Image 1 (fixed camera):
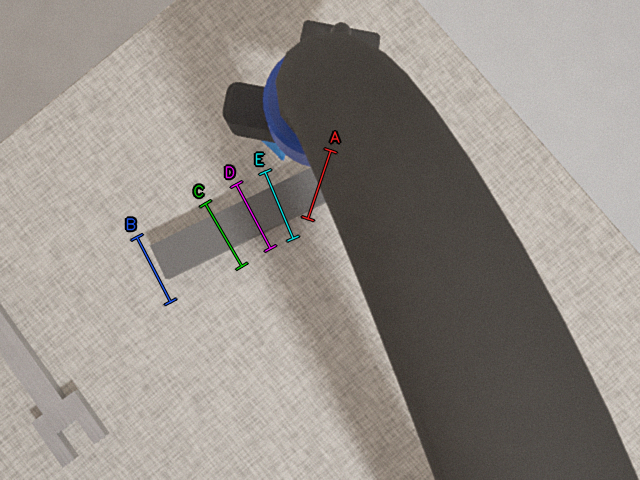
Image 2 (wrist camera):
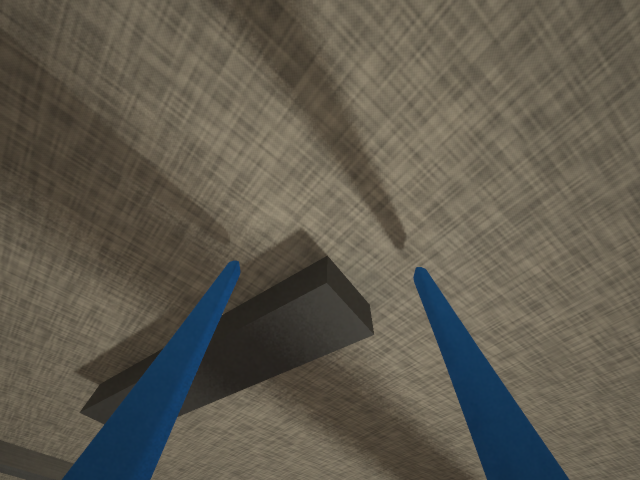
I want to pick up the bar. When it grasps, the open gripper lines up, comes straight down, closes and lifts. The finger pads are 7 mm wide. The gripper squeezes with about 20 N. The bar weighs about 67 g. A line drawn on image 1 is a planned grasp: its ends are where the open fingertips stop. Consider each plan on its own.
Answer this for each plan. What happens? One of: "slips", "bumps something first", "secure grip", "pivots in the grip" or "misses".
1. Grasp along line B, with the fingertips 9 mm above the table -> misses
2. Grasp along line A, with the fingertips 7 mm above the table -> slips
